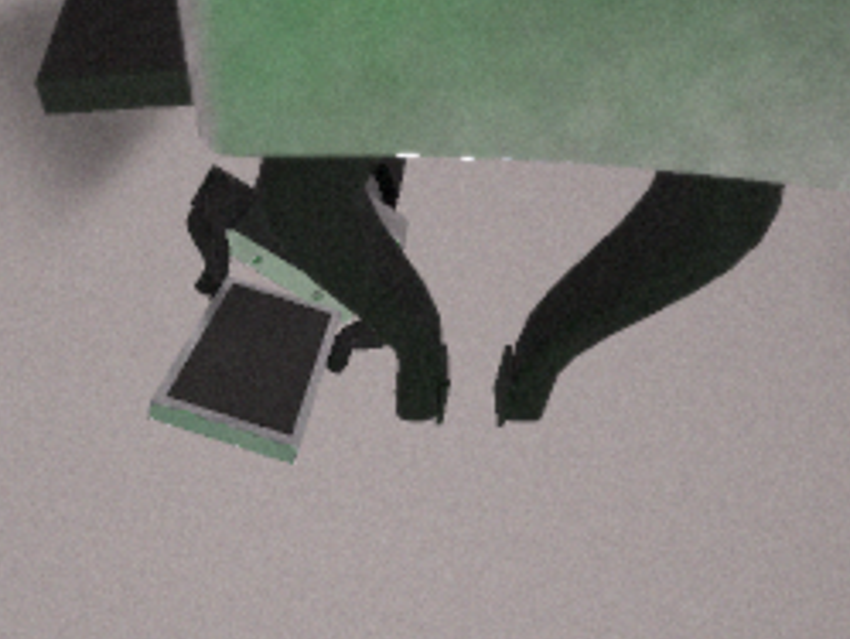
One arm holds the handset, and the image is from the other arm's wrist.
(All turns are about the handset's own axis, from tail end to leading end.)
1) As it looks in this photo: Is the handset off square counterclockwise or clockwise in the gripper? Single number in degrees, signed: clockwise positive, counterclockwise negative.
-15

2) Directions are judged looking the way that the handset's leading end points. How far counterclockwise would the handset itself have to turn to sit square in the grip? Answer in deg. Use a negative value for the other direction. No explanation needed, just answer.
15
